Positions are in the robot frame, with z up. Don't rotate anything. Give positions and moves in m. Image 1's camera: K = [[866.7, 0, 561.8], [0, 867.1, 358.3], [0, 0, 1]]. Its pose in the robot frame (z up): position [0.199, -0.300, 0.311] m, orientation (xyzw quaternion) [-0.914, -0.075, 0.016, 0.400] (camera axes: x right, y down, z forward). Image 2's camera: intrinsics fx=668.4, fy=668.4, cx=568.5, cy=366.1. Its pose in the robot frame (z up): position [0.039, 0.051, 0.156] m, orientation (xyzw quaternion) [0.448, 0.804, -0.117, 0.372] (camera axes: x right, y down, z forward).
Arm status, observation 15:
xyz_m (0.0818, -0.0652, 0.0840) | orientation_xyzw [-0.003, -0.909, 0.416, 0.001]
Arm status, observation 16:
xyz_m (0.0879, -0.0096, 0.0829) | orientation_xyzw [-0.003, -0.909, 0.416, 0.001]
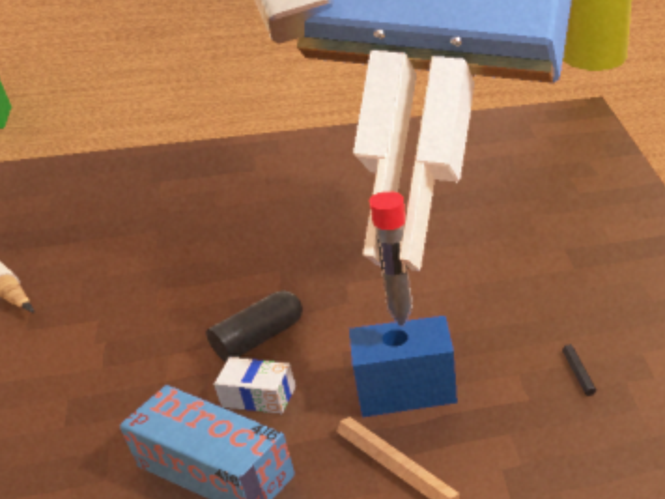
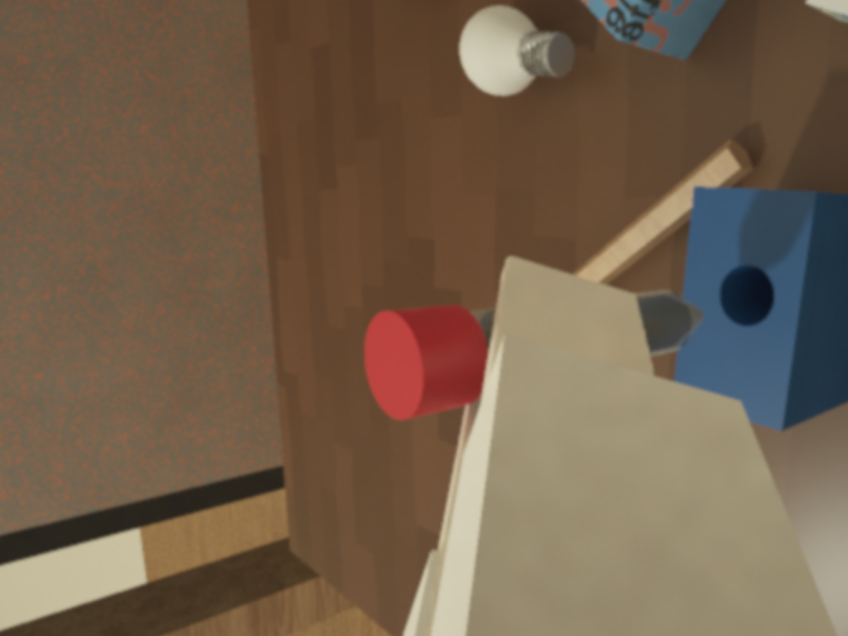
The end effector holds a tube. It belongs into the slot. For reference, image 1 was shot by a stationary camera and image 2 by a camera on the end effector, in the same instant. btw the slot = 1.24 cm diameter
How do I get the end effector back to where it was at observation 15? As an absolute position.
(0.0818, -0.0652, 0.0840)
